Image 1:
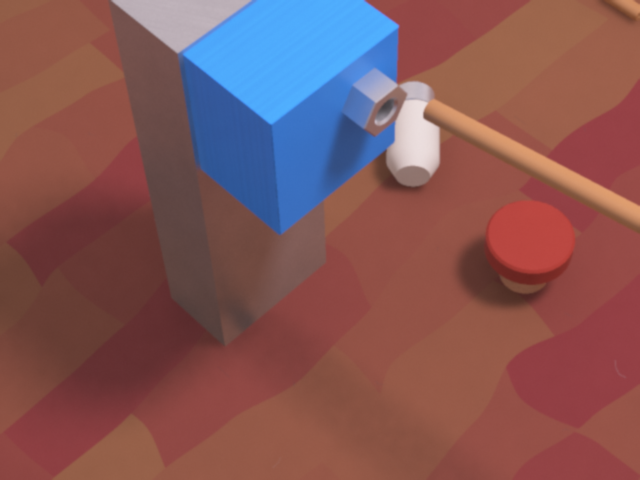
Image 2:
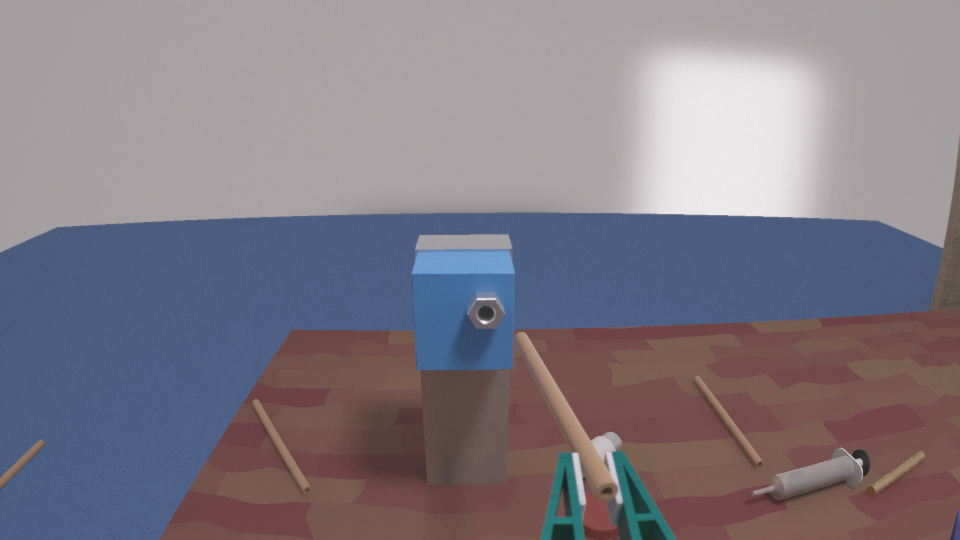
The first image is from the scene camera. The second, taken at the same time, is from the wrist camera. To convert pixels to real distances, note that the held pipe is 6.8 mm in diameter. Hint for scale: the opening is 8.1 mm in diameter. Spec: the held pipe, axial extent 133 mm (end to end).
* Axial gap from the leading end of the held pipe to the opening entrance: 2 mm
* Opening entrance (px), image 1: (386, 111)
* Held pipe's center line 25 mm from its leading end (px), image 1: (496, 144)
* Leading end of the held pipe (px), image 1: (429, 109)
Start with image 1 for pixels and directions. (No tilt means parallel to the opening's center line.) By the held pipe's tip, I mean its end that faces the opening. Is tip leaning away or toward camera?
away
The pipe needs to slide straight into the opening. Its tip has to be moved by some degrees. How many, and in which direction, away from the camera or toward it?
3 degrees, toward the camera.
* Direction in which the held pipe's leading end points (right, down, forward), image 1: [-0.75, -0.46, 0.47]
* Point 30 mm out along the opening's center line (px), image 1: (462, 169)
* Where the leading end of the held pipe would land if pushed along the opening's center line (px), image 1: (425, 106)
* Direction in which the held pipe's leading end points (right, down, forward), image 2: [-0.11, -0.20, 0.97]
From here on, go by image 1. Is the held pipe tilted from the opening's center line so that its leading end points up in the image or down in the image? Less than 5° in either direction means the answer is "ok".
Down
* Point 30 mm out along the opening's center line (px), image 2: (488, 341)
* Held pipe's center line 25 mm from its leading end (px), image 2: (530, 356)
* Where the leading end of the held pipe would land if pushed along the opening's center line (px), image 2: (520, 337)
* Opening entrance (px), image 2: (486, 314)
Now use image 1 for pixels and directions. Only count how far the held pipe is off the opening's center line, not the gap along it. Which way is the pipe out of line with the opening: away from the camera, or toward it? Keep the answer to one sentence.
It is out of line away from the camera.
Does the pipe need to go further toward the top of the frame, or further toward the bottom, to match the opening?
Further toward the bottom
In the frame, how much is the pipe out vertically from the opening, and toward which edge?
8 mm, toward the top edge
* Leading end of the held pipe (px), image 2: (520, 338)
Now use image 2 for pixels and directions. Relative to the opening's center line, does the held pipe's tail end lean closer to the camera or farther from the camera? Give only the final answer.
Closer
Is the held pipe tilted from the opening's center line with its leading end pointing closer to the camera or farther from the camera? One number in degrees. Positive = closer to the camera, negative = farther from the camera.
-6
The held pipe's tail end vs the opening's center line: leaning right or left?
Right
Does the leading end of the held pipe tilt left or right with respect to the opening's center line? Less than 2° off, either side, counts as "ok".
Left
